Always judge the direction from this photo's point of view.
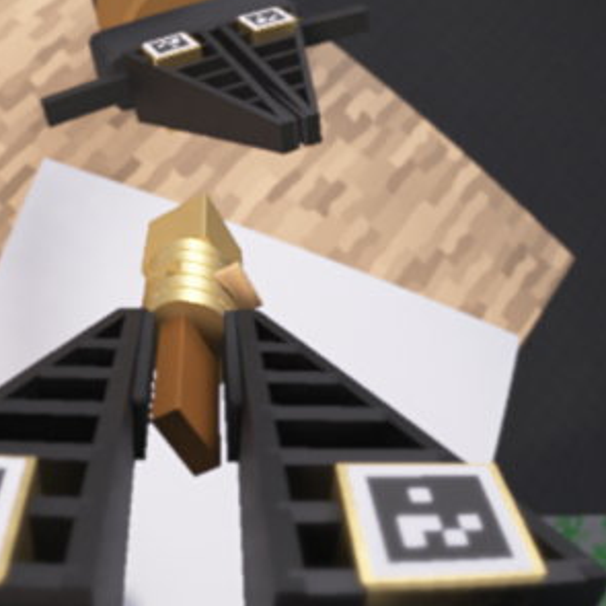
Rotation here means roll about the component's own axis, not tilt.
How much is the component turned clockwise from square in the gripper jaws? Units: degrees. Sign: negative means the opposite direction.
-31.5
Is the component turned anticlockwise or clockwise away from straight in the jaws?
anticlockwise
